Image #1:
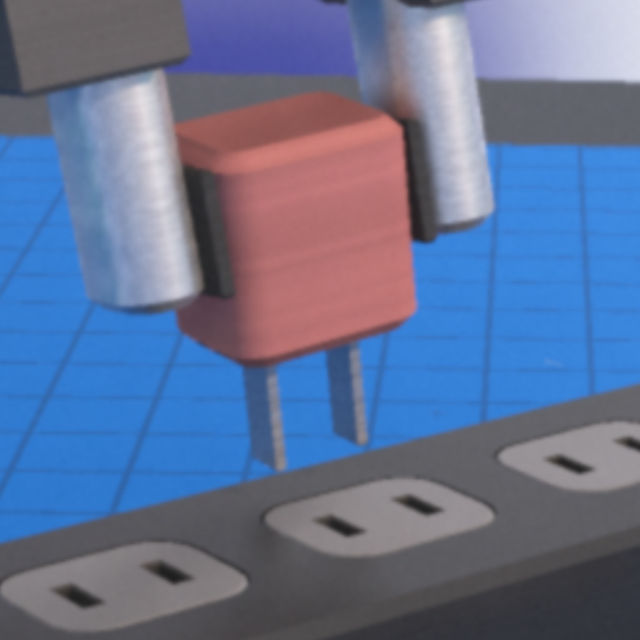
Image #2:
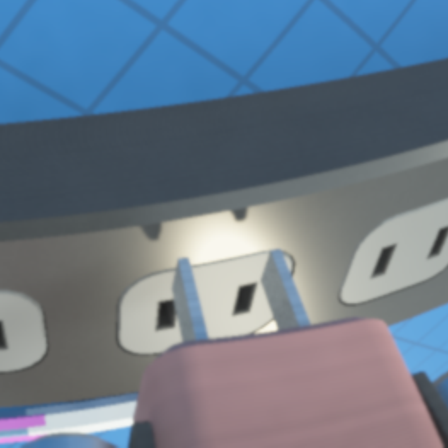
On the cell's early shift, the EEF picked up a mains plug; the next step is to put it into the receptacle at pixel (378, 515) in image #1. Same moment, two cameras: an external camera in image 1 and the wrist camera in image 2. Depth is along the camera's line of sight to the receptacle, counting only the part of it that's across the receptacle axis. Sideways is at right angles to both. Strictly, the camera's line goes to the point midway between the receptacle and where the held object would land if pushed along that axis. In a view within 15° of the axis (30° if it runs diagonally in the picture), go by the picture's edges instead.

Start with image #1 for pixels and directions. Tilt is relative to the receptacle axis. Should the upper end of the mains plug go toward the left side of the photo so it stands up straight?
No
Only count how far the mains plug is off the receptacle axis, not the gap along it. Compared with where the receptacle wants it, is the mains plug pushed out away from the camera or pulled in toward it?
Pushed out
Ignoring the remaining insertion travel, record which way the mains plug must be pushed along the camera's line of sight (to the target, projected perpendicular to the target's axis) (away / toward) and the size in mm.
Toward, 11.9 mm
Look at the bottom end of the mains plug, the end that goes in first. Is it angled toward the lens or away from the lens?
away
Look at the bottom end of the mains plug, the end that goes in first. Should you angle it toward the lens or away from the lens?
toward
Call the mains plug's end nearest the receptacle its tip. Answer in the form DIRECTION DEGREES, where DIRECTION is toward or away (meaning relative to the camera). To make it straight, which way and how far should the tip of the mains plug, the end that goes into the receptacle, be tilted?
toward 3
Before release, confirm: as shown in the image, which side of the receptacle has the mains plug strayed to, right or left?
Left
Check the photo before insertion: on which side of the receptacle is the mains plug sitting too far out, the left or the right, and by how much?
The left, 8.8 mm
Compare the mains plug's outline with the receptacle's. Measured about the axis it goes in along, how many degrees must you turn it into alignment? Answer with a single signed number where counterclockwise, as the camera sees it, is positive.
+4 degrees
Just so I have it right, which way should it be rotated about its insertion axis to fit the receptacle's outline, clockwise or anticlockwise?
Anticlockwise
